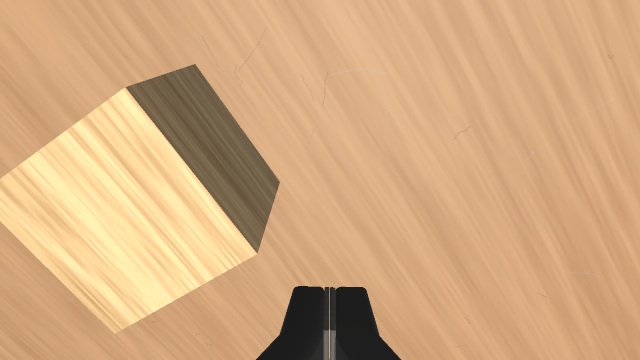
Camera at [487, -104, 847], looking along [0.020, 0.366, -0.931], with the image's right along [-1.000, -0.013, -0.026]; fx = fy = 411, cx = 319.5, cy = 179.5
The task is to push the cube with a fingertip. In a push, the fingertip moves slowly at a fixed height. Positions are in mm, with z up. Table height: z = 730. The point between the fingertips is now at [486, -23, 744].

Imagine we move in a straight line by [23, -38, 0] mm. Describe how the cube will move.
It slides, and turns counterclockwise by about 20° (seen from above).

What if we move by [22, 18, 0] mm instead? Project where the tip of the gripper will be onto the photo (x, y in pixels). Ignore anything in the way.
[258, 348]

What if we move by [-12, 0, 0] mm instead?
[368, 305]
